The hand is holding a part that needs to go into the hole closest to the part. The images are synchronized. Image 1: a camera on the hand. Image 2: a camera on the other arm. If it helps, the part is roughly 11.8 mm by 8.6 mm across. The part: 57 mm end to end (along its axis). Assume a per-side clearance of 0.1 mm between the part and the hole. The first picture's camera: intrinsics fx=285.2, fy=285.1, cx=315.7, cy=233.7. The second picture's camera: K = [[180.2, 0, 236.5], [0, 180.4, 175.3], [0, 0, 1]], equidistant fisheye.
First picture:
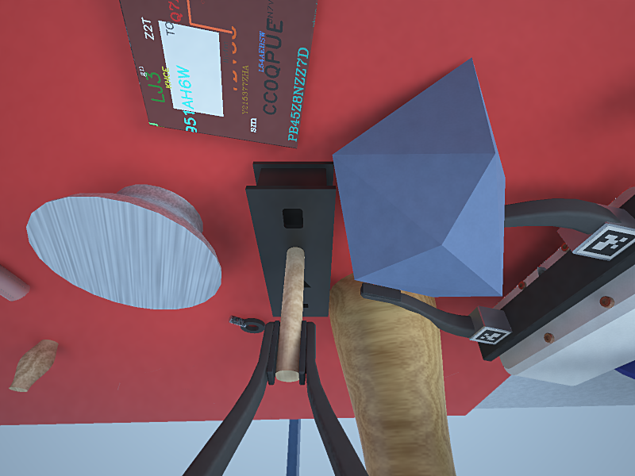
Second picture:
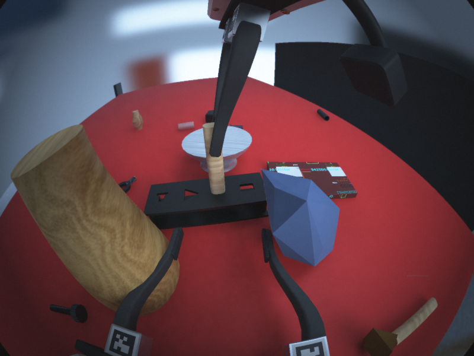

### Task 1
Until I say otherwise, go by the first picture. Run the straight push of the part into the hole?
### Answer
Yes. It's lined up and straight, so guide it straight in.
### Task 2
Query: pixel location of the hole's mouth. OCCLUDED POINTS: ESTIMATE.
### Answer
(295, 254)
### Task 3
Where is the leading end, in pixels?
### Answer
(295, 255)
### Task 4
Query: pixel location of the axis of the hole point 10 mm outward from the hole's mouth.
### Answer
(294, 271)
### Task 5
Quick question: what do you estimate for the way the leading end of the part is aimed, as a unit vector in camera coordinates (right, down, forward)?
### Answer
[0.00, -0.71, 0.70]
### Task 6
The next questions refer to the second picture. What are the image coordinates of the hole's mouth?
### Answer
(218, 190)
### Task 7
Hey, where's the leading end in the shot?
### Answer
(218, 190)
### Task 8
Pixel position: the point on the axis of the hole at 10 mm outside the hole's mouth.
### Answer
(217, 181)
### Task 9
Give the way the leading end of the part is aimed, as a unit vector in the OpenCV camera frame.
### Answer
[0.02, 0.79, 0.61]
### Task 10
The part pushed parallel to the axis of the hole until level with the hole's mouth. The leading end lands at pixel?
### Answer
(218, 190)
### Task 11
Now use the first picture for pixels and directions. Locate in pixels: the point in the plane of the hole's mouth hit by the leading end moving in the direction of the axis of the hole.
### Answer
(295, 254)
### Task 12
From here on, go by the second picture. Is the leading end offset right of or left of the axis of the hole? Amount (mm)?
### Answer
0.0 mm
